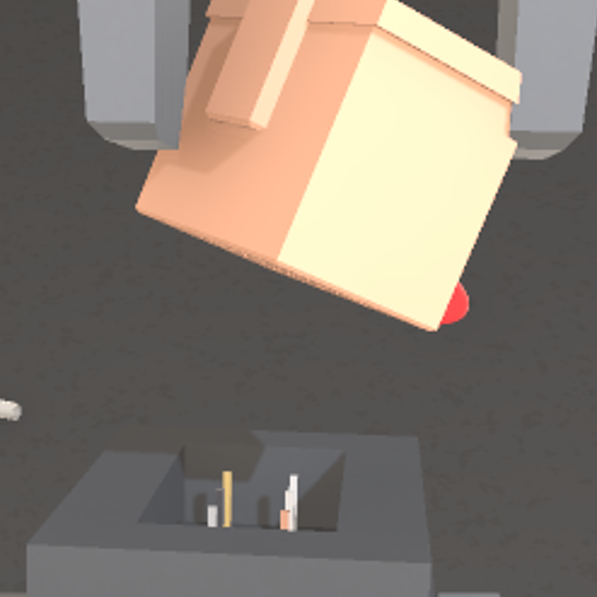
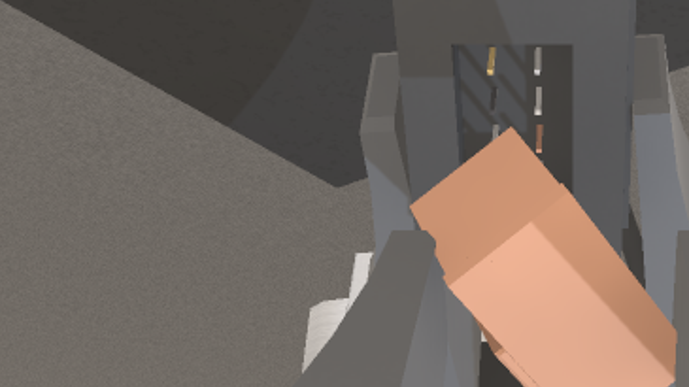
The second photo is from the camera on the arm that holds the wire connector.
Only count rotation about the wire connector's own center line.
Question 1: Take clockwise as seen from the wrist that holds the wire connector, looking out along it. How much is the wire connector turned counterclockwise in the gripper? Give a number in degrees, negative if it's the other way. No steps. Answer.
33
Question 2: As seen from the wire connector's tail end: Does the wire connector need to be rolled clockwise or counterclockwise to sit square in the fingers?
clockwise
